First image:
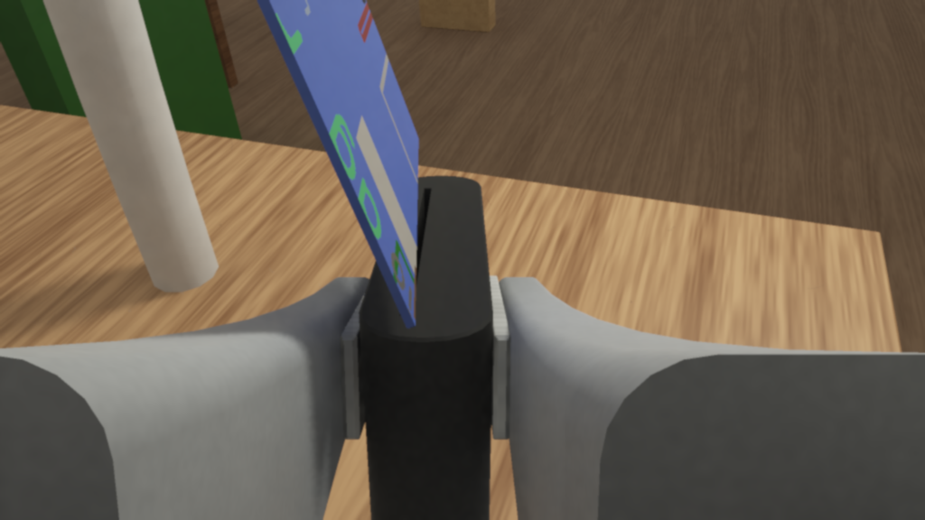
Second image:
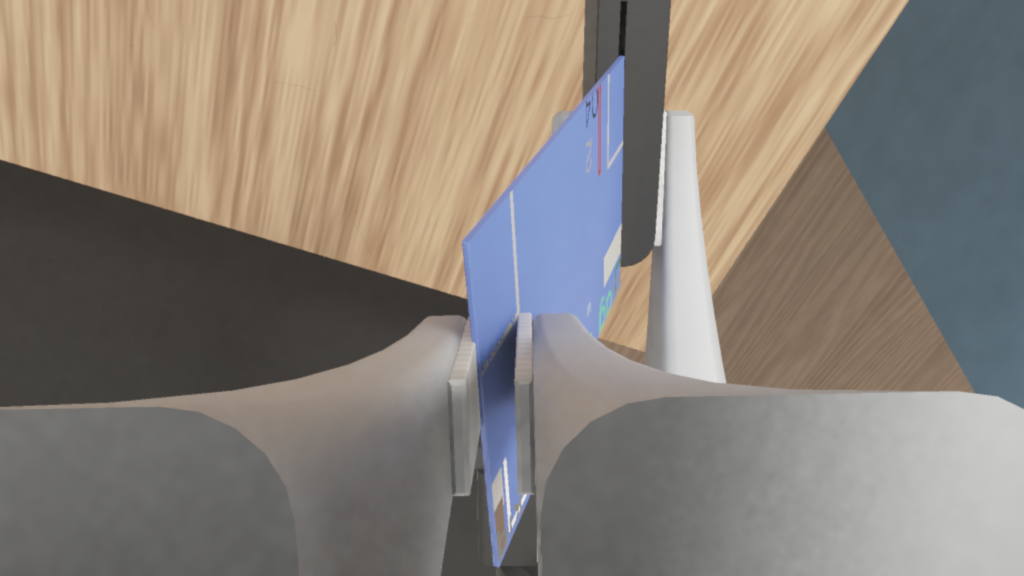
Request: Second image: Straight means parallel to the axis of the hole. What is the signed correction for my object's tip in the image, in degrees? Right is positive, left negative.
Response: -18°
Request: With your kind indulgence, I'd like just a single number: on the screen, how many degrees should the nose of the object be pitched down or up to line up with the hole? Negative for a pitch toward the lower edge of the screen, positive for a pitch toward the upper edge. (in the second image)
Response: -9°
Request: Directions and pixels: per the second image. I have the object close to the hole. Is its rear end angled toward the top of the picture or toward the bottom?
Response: Bottom
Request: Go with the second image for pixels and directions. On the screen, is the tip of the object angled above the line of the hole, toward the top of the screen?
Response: Yes
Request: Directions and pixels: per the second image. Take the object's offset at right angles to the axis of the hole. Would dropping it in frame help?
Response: No
